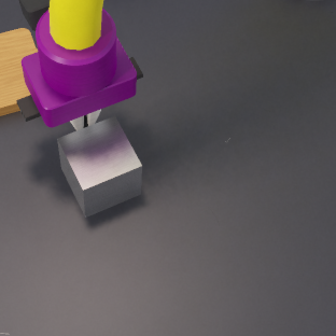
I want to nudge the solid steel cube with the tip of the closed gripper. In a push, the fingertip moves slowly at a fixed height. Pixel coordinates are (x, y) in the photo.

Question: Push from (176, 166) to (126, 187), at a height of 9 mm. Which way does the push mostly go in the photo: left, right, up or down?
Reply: left

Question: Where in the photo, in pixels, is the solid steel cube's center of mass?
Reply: (100, 167)

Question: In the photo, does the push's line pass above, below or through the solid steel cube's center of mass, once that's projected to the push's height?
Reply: Below it

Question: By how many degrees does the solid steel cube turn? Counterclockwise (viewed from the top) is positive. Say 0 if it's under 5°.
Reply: -22
